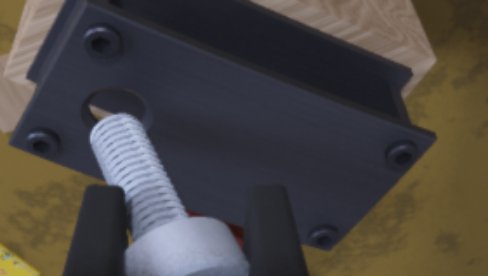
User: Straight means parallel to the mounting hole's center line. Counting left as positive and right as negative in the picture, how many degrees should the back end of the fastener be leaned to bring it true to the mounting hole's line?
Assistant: 21°
